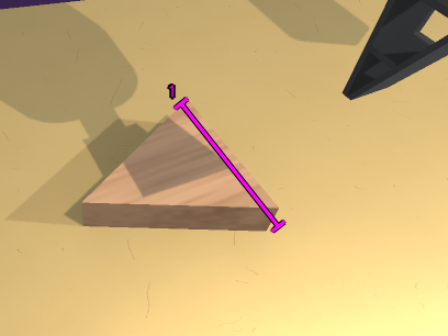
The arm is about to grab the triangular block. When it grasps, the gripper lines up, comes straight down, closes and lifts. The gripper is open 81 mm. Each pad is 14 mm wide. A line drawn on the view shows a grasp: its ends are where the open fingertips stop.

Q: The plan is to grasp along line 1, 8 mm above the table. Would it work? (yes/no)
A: yes
